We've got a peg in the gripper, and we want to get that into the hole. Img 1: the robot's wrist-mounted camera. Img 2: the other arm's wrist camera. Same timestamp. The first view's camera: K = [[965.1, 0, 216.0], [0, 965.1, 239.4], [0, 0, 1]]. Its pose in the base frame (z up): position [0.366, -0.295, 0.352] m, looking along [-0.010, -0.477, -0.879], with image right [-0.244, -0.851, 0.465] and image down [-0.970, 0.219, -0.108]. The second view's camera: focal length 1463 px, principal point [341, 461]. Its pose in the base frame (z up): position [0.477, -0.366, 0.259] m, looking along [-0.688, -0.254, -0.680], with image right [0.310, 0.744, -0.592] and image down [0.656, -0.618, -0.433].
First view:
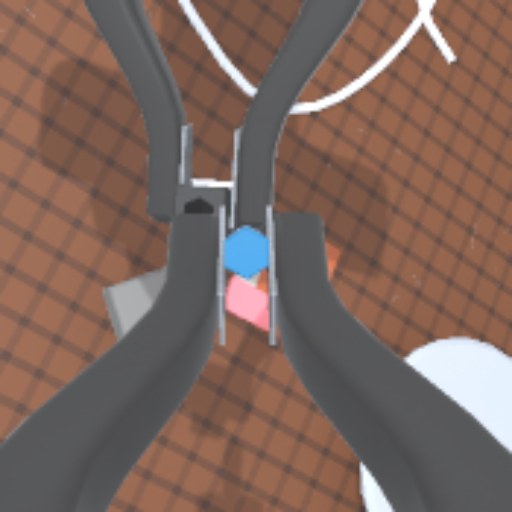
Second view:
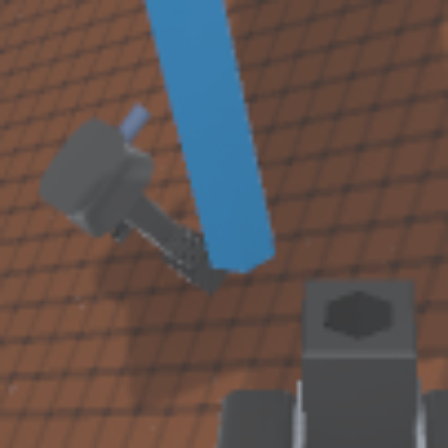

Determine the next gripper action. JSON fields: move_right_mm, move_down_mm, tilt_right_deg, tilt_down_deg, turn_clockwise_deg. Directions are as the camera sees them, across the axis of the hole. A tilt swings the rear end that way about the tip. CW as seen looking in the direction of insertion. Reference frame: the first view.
{"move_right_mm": -10.9, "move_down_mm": -5.6, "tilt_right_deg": -7, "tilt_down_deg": 2, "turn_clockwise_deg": 7}
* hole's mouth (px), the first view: [198, 214]
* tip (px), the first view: [246, 241]
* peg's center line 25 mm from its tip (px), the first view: [246, 244]
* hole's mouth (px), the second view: [358, 314]
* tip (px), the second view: [242, 251]
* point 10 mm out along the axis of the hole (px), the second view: [358, 228]
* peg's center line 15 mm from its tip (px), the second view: [211, 118]
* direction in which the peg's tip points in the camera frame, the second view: [0.13, 0.69, 0.71]
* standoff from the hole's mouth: 4 mm
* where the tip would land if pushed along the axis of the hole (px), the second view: [244, 285]
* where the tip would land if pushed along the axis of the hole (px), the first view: [248, 240]
